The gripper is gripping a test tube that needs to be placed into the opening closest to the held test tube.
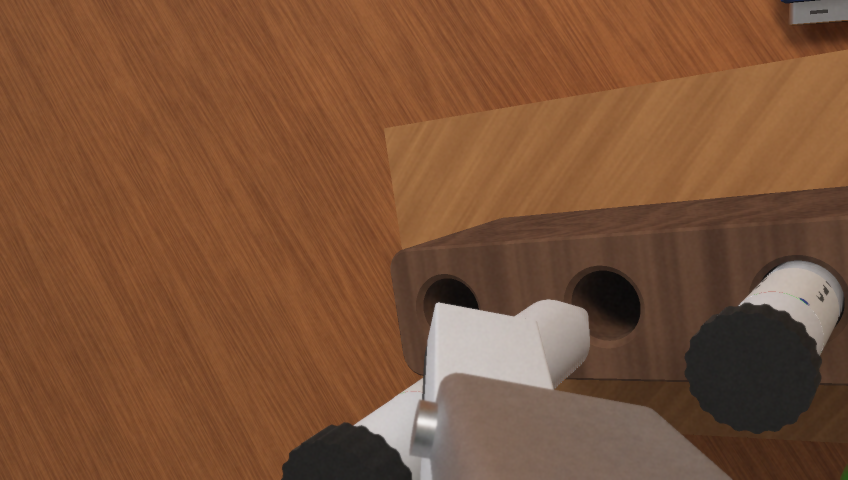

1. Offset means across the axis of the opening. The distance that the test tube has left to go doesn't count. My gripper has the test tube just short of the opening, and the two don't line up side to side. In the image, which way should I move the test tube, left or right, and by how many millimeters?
Right, 1 mm
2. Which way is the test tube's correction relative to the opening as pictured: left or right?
Right
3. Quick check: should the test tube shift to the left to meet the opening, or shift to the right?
It should shift to the right.
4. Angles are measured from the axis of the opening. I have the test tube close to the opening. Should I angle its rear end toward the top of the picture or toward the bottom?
Top
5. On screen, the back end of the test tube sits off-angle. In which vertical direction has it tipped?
Down
